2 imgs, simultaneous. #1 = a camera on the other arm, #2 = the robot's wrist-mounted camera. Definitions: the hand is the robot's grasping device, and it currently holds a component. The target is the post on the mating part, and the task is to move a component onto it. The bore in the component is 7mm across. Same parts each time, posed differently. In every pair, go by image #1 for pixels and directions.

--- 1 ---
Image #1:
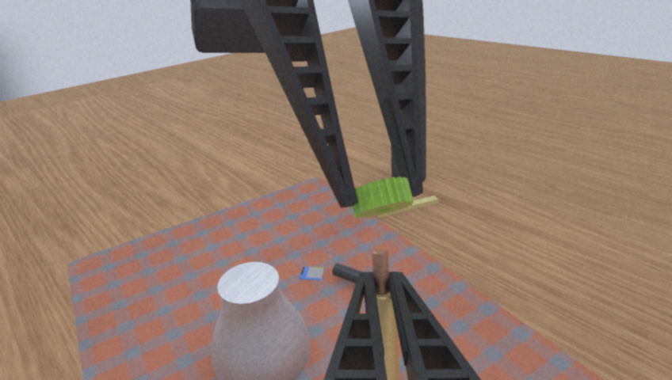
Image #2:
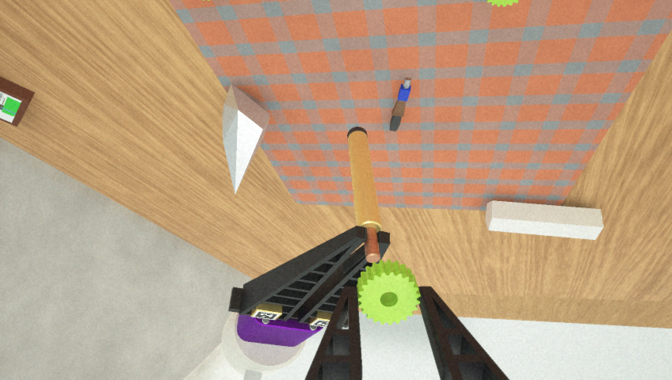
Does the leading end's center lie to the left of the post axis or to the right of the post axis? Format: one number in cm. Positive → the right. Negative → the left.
0.23
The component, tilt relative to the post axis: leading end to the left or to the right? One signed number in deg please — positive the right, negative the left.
12
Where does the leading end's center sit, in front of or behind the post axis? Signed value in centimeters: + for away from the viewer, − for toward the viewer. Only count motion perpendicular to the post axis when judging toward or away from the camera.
0.37
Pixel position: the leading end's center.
(384, 210)
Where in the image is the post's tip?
(379, 250)
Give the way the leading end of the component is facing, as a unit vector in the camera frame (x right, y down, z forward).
[0.22, 0.95, -0.22]

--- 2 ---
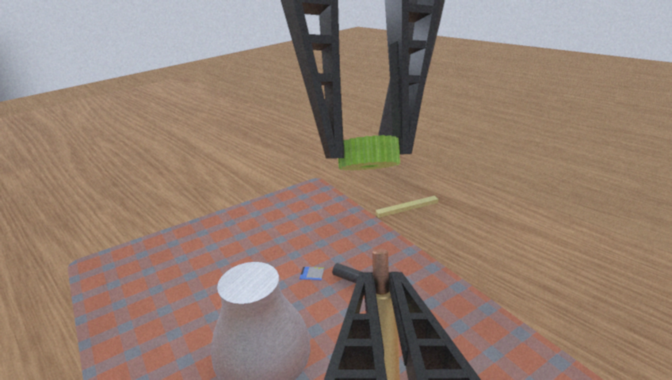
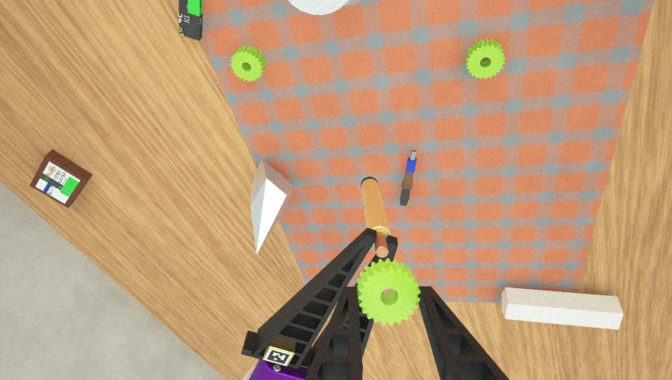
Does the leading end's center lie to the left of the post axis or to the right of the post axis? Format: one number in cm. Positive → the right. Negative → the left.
-0.28
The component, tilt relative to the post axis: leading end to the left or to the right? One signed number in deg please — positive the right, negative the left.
2
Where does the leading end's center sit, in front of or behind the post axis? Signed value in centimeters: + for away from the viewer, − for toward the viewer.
0.18
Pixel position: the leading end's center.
(369, 166)
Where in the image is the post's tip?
(379, 250)
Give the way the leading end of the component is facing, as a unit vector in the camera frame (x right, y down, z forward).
[0.07, 0.99, -0.07]

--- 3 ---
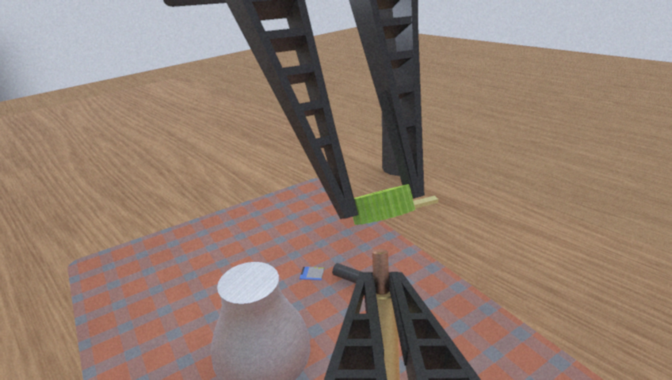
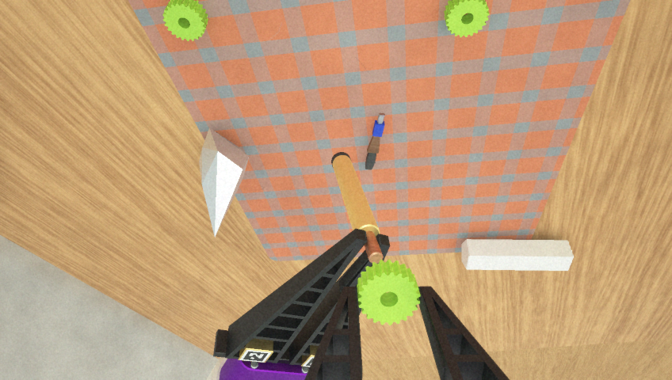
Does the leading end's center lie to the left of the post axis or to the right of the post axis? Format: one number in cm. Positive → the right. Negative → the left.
0.24
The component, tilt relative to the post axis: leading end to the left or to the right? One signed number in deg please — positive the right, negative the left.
12
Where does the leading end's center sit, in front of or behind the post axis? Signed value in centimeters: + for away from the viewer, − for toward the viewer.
-0.19
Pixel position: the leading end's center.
(384, 216)
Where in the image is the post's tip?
(379, 250)
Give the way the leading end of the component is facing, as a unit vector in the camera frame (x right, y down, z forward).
[0.25, 0.97, 0.00]
